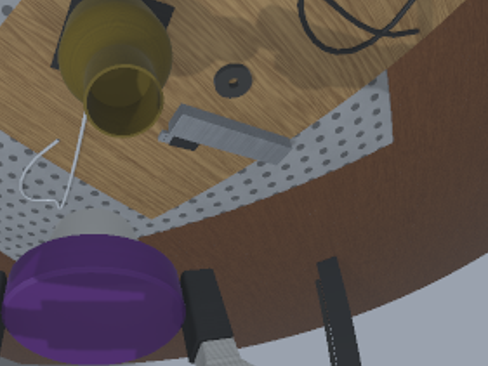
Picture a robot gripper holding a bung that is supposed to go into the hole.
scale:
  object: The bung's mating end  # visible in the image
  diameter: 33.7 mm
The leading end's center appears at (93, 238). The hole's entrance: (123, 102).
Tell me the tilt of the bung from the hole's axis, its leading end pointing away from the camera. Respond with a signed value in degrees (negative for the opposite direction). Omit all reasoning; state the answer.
0.0

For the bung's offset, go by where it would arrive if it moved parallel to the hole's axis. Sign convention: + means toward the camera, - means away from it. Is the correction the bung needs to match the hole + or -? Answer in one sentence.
The correction is +.

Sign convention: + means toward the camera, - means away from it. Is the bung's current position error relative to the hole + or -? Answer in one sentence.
The error is -.
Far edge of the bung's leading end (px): (96, 265)
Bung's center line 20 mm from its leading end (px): (93, 285)
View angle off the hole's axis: 24.1°
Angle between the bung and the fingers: 0.0°
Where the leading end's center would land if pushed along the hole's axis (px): (93, 133)
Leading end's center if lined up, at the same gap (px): (140, 199)
